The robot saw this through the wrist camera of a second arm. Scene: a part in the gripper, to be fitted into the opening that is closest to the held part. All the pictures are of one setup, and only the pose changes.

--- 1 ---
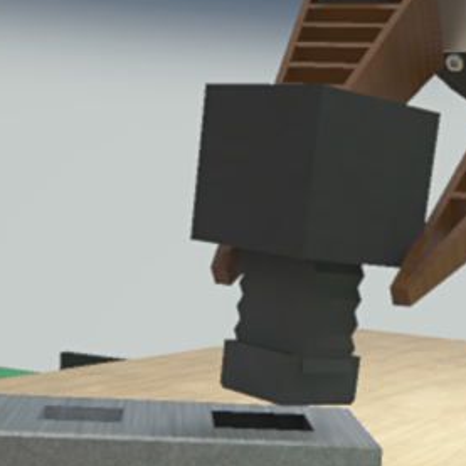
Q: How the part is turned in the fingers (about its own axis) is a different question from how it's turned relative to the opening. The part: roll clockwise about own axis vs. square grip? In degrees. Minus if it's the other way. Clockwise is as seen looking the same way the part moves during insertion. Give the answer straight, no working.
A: 21
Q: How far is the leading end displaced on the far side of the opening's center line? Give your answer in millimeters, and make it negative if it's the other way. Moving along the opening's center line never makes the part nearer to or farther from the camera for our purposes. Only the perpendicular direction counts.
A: 0.2

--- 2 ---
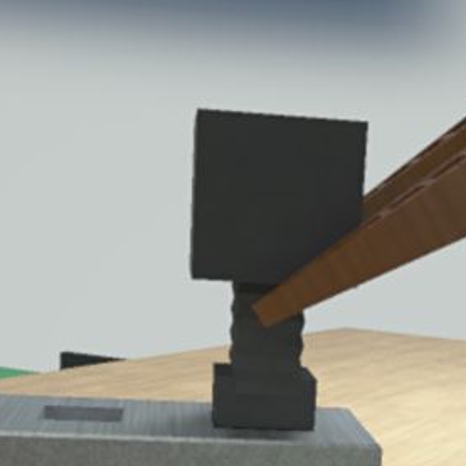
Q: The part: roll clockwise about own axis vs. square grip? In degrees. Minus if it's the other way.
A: 0
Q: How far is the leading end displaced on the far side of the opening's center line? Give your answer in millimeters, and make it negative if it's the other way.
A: 0.0

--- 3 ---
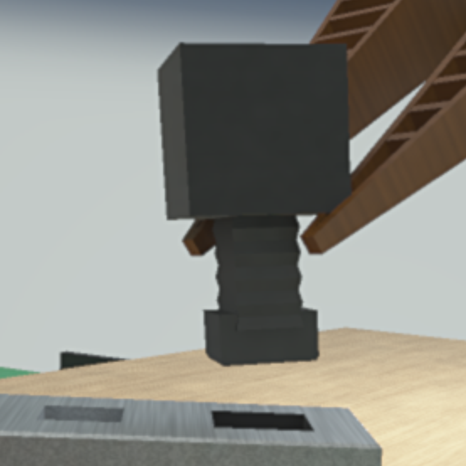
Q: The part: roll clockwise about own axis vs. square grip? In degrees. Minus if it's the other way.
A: 29
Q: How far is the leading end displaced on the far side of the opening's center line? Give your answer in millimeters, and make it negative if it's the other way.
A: 3.2

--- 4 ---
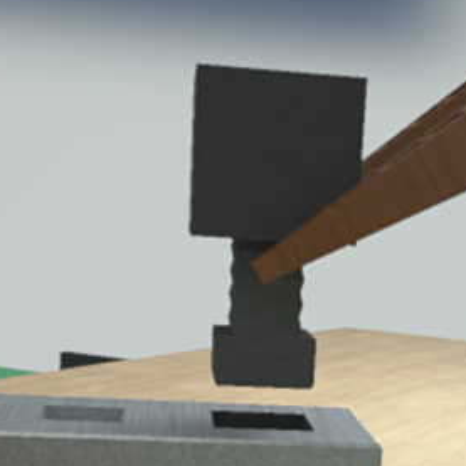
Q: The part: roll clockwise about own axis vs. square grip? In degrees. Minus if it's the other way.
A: 0
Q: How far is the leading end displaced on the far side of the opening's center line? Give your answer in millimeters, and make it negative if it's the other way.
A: 2.2

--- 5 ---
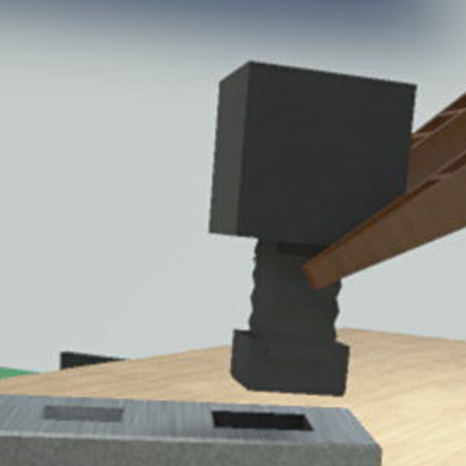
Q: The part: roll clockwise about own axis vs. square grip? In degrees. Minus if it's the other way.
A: 3
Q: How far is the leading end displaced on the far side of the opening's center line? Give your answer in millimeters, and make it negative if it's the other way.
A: -2.9
